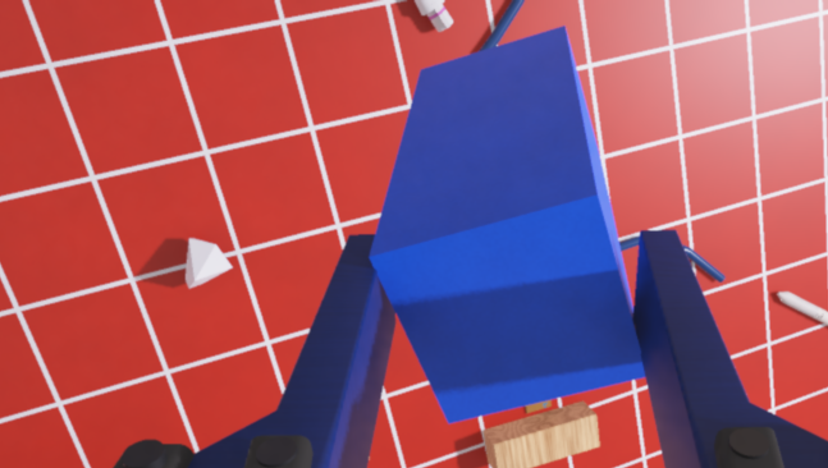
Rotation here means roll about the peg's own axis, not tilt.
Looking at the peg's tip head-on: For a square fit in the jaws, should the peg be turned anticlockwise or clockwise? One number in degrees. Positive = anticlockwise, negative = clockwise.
+16

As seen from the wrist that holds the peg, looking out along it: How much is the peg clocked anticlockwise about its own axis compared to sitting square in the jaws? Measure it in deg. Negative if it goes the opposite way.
+16

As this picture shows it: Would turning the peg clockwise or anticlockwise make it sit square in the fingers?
Clockwise

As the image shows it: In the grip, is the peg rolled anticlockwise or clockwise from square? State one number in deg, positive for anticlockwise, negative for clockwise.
+16
